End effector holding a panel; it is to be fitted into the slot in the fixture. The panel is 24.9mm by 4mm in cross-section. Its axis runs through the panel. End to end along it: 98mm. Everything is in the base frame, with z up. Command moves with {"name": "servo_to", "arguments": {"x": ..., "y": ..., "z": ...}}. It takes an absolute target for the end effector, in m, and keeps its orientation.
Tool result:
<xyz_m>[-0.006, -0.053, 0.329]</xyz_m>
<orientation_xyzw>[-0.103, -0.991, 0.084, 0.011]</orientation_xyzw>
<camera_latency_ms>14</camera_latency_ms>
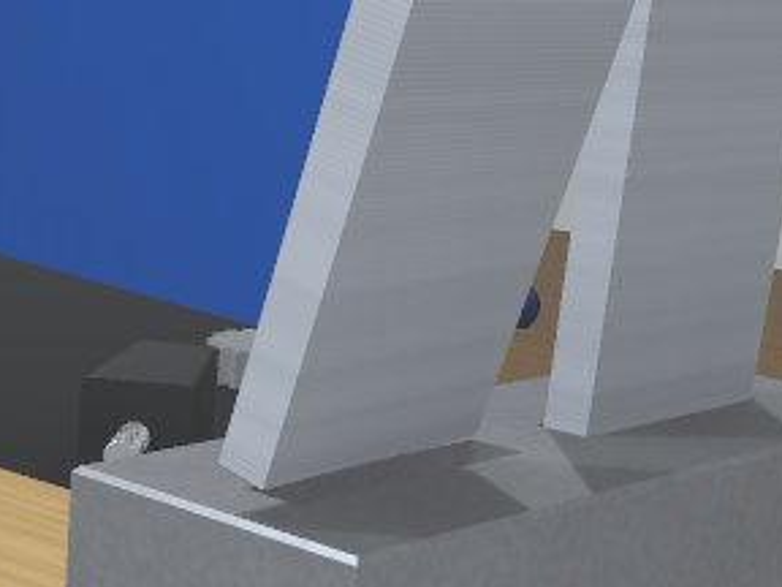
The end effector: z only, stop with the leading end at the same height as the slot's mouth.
{"name": "servo_to", "arguments": {"x": -0.006, "y": -0.053, "z": 0.326}}
